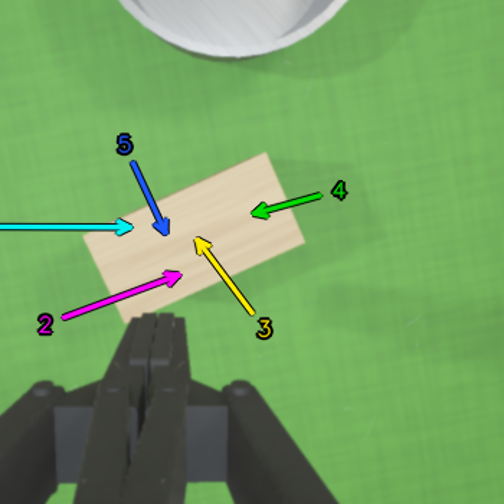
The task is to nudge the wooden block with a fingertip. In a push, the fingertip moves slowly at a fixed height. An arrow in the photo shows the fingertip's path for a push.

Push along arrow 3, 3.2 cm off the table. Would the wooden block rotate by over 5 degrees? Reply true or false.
false
